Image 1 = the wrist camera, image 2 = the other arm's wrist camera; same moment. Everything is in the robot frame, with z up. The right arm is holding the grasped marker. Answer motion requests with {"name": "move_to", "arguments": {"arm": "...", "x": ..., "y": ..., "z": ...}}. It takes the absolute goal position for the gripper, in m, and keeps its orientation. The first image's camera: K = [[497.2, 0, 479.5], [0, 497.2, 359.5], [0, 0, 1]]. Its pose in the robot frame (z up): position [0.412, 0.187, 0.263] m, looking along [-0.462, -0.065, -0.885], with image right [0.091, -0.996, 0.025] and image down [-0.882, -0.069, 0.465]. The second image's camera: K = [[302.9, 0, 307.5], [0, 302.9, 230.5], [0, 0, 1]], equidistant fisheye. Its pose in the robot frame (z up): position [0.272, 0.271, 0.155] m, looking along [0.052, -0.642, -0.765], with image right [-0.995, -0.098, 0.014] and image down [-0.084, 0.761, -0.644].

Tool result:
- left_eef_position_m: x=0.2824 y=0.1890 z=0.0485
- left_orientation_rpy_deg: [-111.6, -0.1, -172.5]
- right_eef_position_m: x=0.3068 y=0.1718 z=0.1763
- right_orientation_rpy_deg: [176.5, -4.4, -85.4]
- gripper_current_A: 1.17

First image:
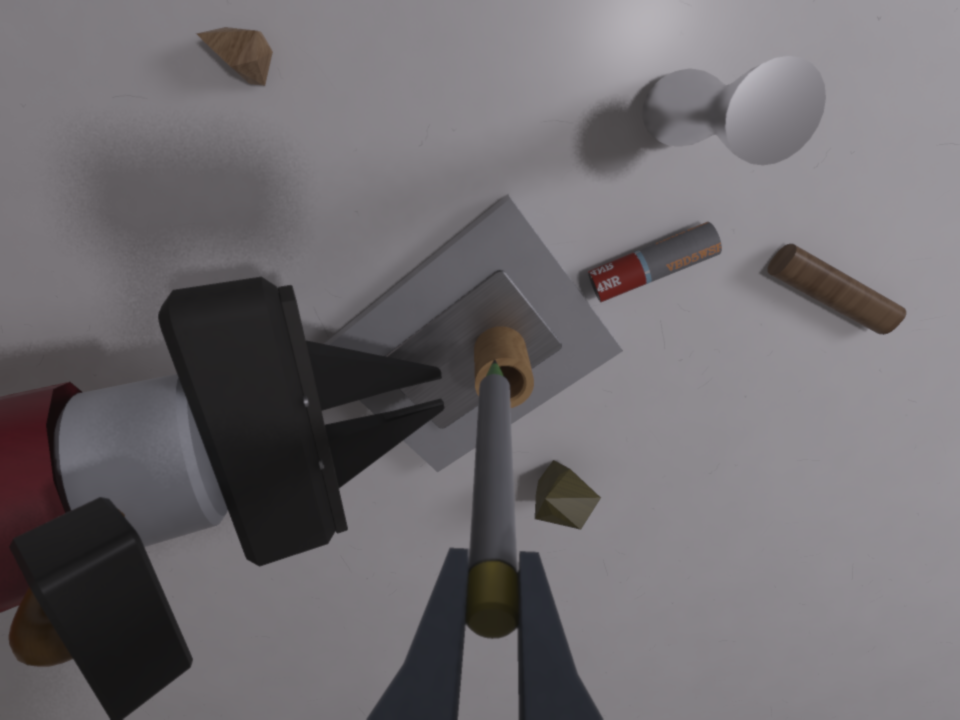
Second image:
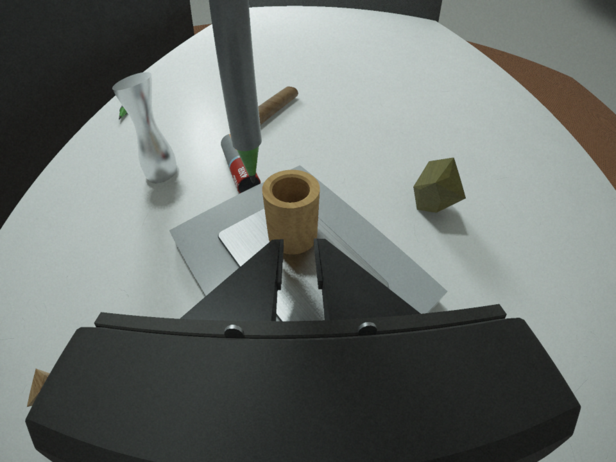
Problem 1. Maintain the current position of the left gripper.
{"name": "move_to", "arguments": {"arm": "left", "x": 0.2824, "y": 0.1890, "z": 0.0485}}
